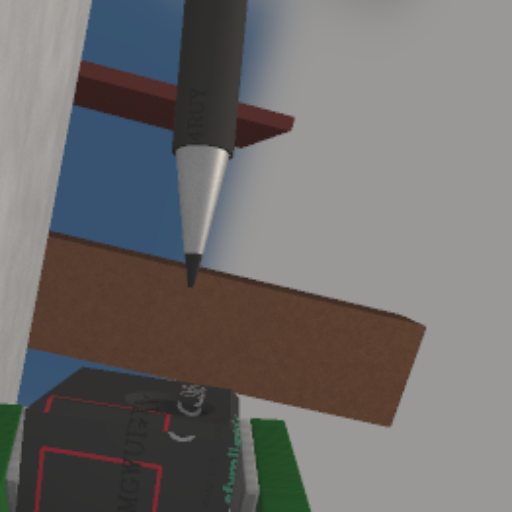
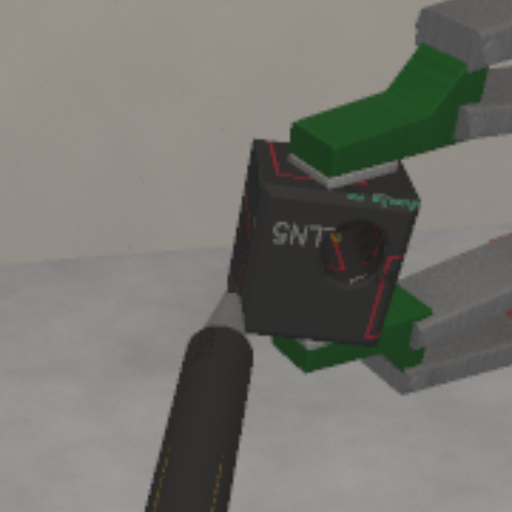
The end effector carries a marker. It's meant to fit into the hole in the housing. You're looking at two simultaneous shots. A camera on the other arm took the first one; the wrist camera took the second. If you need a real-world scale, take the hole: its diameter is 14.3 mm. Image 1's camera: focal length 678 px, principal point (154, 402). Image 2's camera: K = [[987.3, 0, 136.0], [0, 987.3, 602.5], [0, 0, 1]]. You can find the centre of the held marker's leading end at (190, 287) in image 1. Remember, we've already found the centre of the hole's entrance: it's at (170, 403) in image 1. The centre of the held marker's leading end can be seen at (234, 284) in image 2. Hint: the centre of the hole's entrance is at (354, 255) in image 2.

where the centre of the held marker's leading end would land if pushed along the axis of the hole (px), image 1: (178, 375)
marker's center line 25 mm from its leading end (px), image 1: (201, 168)
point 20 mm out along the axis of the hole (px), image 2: (368, 296)
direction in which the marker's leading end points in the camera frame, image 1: [-0.09, 0.99, 0.07]
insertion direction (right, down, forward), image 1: [-0.13, 0.97, 0.23]

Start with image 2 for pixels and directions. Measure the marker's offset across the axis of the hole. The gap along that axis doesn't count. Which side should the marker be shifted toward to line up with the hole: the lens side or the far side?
the far side
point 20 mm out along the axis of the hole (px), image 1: (186, 291)
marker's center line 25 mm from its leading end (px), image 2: (221, 347)
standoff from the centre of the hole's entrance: 19 mm
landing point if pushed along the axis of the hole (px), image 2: (229, 245)

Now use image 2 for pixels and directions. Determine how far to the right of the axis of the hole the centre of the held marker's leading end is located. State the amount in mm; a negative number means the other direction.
-26

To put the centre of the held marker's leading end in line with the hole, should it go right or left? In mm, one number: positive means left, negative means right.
-26

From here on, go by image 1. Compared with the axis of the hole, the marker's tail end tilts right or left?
left

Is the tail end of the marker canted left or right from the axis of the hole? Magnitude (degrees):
left, 3 degrees

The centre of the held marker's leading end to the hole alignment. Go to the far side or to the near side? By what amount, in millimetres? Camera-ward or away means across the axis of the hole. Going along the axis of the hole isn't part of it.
near side, 28 mm

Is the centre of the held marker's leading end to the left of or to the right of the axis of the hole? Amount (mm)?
right, 1 mm

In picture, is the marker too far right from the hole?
Yes
